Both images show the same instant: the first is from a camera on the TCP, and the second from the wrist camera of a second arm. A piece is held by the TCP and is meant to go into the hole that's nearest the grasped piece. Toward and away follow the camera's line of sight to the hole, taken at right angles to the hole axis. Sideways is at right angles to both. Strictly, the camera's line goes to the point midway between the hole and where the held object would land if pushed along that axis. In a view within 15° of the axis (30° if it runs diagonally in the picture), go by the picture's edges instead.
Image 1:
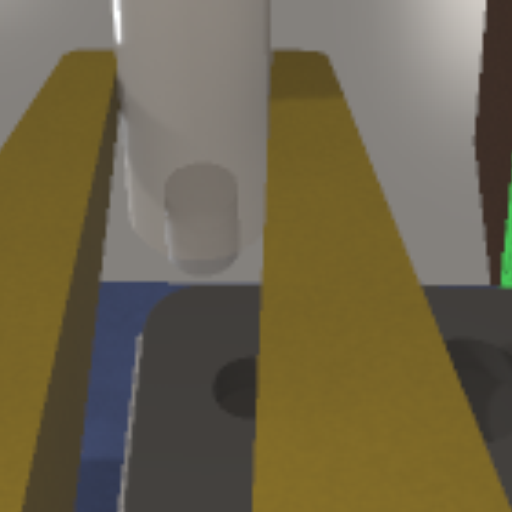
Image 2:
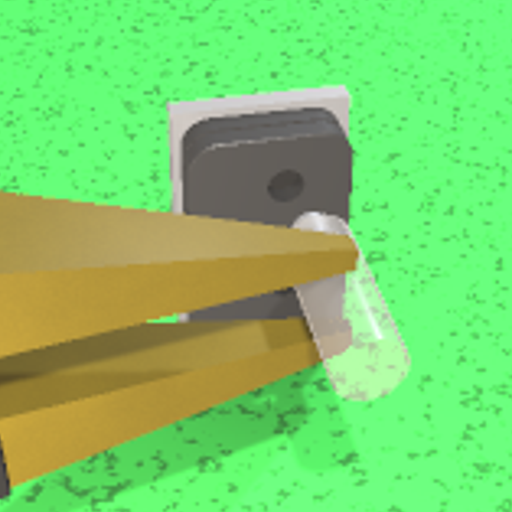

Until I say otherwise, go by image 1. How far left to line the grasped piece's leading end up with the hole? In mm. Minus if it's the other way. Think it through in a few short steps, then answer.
Tip at (203, 250), hole at (250, 387)
Gap along the axis ≈ 24.9 mm
Pushed straight in, it lands at (210, 389)
Its miss has a component of 40.2 px left
Scale that way ≈ 7.78 px/mm
Offset = 40.2 / 7.78 = 5.2 mm
So: -5.2
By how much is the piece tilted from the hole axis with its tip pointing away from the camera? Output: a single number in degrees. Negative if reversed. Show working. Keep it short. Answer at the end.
Tip at (203, 250)
30 mm back along its center line: (194, 55)
If it were straight, that would be at (194, 55)
The difference has a component of 0.0 px away from the camera
At about 5.78 px/mm, that's 0.0 / 5.78 = 0.0 mm
Its tail end leans asin(0.0 / 30) = 0° that way
So: 0
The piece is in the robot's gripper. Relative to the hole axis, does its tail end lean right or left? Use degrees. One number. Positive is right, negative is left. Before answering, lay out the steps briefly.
Tip at (203, 250)
30 mm back along its center line: (194, 55)
If it were straight, that would be at (194, 55)
The difference has a component of 0.0 px right
At about 9.12 px/mm, that's 0.0 / 9.12 = 0.0 mm
Its tail end leans asin(0.0 / 30) = 0° that way
So: 0
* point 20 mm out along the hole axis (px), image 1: (247, 278)
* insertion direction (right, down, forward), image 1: [0.01, 0.84, 0.55]
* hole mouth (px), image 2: (286, 186)
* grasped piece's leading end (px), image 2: (309, 226)
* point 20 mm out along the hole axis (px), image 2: (305, 231)
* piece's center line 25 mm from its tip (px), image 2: (337, 291)
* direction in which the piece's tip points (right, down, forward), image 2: [-0.20, -0.60, 0.78]
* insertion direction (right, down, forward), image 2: [-0.20, -0.60, 0.78]
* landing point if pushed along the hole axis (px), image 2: (285, 169)
